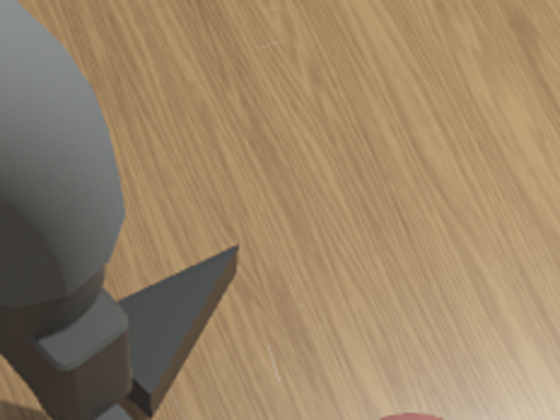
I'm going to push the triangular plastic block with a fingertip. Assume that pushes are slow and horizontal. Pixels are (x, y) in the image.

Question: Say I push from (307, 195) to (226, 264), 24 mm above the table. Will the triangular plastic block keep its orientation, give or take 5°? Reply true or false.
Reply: true
